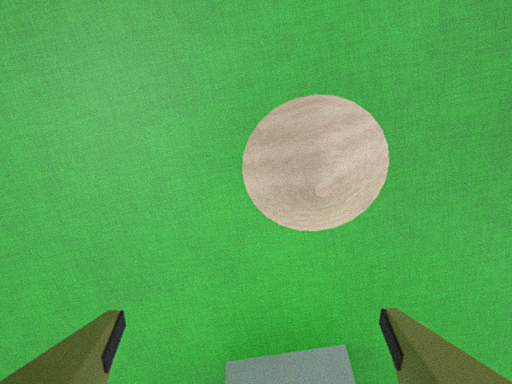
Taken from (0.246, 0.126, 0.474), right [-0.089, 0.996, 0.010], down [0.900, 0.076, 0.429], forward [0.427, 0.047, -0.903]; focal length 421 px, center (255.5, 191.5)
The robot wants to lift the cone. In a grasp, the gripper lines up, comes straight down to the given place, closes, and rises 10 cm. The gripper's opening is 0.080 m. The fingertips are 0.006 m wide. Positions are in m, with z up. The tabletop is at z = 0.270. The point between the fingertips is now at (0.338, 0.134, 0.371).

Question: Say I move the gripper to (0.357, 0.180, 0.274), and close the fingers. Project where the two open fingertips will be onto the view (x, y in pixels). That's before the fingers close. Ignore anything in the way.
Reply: (259, 226) and (405, 225)

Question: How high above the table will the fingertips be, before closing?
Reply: 0.004 m

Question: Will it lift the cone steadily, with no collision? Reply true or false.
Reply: false
